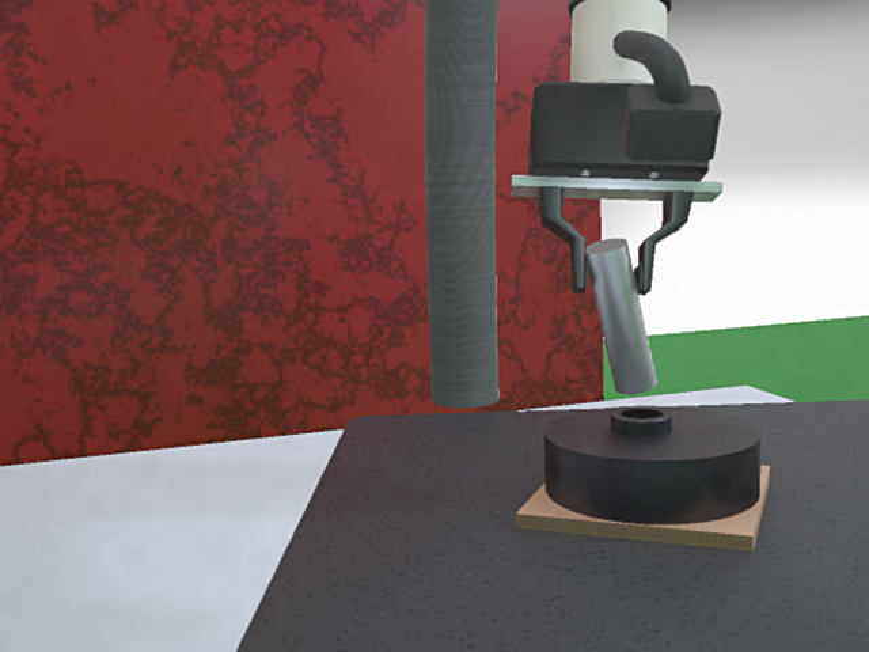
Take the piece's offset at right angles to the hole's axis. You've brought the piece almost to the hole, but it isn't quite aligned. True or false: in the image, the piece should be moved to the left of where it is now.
False

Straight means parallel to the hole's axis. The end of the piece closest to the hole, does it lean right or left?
It leans right.

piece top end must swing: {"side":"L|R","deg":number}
{"side":"R","deg":11}

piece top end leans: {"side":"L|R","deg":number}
{"side":"L","deg":11}

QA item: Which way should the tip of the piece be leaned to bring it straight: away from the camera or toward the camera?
The tip should be leaned 13° toward the camera.

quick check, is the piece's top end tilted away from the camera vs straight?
no

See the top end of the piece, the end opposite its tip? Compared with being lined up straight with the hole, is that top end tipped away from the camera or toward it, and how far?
Toward the camera, 13 degrees.
